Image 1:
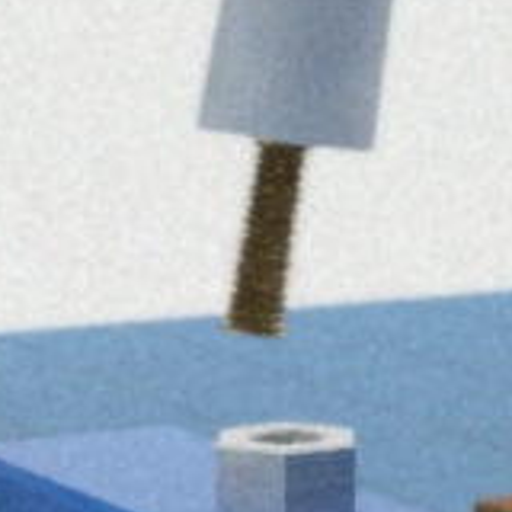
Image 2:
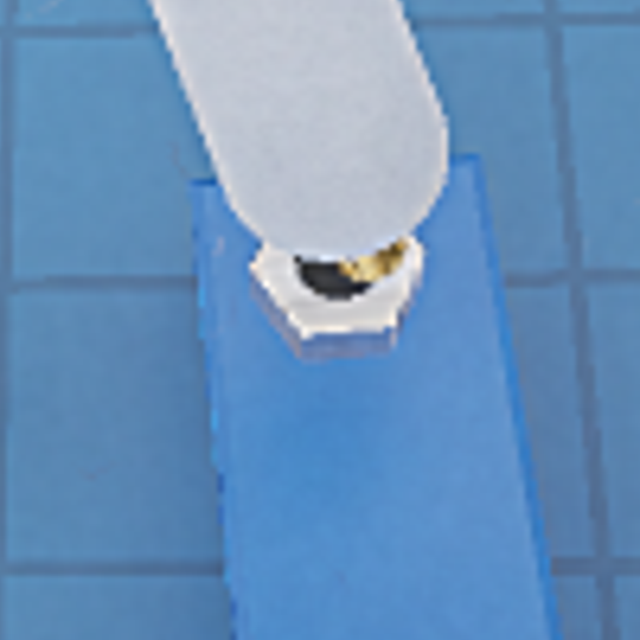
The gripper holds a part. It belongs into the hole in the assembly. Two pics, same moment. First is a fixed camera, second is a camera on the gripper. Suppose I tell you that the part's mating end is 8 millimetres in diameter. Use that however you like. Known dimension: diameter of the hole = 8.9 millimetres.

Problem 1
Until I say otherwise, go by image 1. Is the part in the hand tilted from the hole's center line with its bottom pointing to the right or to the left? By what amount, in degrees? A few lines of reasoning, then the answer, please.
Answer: Bottom at (251, 333)
30 mm back along its center line: (293, 82)
If it were straight, that would be at (250, 80)
The difference has a component of 42.7 px to the right
At about 8.66 px/mm, that's 42.7 / 8.66 = 4.9 mm
Its rear end leans asin(4.9 / 30) = 9° that way, so its bottom points to the left
Answer: left, 9°
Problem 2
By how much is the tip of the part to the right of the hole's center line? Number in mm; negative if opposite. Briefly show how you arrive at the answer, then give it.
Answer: Bottom at (251, 333), hole at (285, 436)
Gap along the axis ≈ 12.1 mm
Pushed straight in, it lands at (252, 433)
Its miss has a component of 33.7 px to the left
Scale that way ≈ 8.47 px/mm
Offset = 33.7 / 8.47 = 4.0 mm
Answer: -4.0
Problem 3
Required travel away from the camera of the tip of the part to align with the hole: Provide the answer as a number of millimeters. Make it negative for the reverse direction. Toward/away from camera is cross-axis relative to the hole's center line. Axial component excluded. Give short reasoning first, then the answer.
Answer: Image 1: bottom at (251, 333), hole at (285, 436)
Image 2: bottom at (369, 246), hole at (338, 256)
Let g be the gap along the axis, d the offset away from image 1's camera, and s the offset to the right in image 1
s ≈ -4.0 mm
In image 1 it looks 12.3 mm out along the axis: 0.98 g + 0.19 d = 12.3
In image 2 it looks 1.3 mm out along the axis: 0.36 g - 0.88 d + 0.3 s = 1.3
Solving: g = 12.1 mm, d = 2.1 mm
Answer: -2.1
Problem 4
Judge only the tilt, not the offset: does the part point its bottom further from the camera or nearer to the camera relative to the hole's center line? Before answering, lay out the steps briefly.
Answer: If it were straight, the part would be seen about 81° from end-on
It's seen about 85° from end-on
Its rear end leans 85 - 81 = 4° further from the camera, so its bottom points nearer to the camera
Answer: nearer
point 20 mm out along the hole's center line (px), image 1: (285, 270)
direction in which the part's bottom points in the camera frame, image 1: [-0.13, 0.97, 0.19]
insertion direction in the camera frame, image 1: [0.05, 0.97, 0.22]
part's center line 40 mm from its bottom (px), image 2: (302, 75)
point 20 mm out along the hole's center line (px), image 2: (342, 182)
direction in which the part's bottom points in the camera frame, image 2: [0.27, 0.48, 0.84]
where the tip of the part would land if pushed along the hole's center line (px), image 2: (365, 288)
